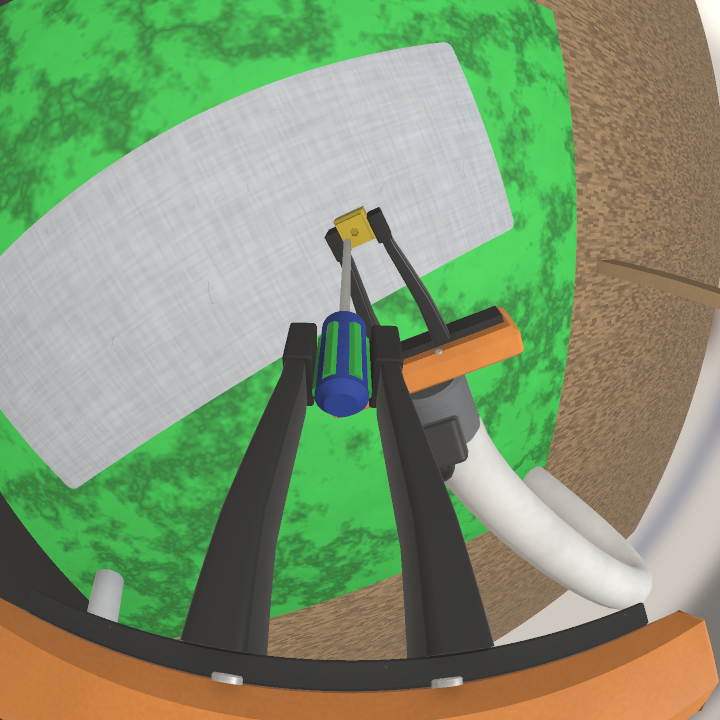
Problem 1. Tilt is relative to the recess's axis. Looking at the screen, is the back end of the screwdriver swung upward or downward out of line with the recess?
downward
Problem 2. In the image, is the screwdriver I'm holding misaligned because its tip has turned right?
No
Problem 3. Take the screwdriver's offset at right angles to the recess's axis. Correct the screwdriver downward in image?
No
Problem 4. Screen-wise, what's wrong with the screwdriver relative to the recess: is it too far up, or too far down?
It's too far down on the screen.
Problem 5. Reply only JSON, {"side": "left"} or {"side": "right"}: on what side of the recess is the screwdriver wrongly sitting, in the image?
{"side": "left"}
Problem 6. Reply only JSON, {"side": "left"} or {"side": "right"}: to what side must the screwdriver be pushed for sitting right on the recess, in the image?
{"side": "right"}
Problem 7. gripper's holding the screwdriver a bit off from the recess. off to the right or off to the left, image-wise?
to the left
